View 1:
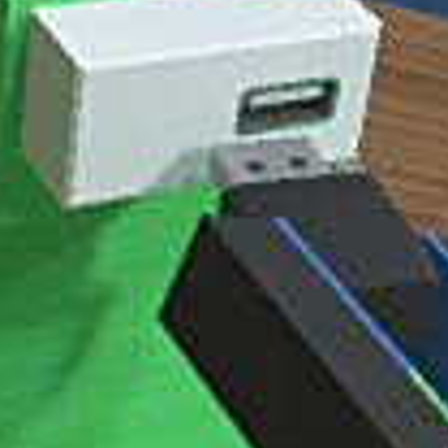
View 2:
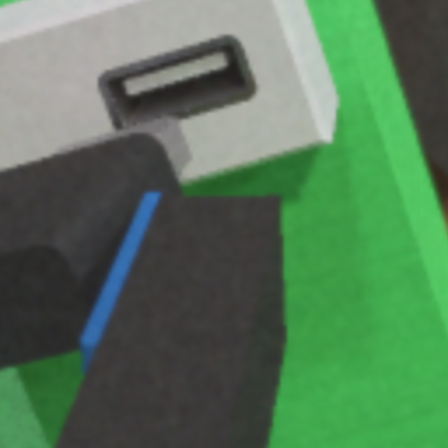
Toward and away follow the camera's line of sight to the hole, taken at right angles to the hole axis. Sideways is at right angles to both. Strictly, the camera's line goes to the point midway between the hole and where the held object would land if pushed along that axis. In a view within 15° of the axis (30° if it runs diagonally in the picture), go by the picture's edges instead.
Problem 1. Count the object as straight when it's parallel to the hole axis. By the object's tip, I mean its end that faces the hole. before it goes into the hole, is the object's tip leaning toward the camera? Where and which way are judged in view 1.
no
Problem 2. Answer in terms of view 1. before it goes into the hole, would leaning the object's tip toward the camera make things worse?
no
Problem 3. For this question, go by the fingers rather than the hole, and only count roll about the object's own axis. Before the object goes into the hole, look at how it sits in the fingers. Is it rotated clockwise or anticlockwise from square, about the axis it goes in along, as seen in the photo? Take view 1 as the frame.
It's rotated anticlockwise from square.
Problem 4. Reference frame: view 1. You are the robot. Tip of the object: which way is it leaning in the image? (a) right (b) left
a
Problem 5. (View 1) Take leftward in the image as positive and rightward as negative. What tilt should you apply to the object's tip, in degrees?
6°
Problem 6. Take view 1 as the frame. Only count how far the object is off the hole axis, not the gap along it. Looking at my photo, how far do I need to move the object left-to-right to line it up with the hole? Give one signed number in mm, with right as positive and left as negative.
+6.6 mm
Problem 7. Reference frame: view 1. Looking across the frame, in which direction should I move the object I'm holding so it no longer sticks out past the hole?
To the right.
